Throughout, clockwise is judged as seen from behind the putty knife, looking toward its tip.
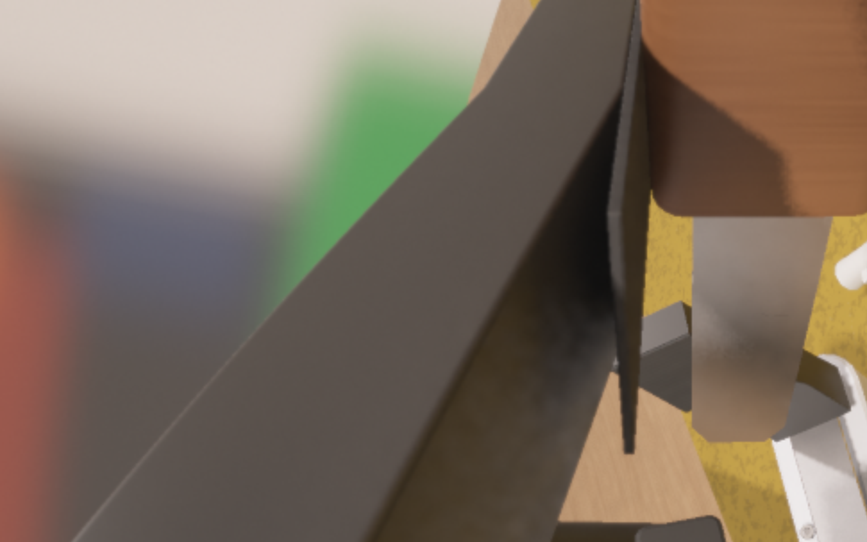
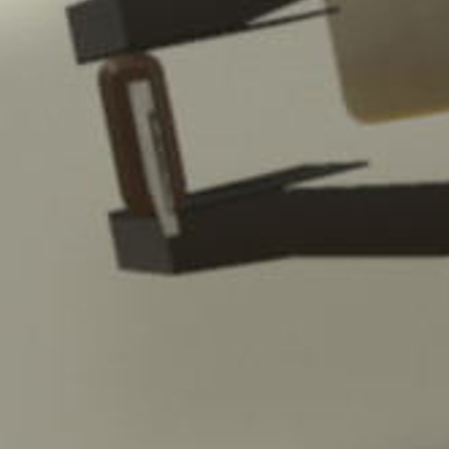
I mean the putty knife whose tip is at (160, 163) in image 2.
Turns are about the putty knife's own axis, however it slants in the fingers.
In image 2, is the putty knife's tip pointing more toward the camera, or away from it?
Toward

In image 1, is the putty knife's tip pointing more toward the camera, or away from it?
Away
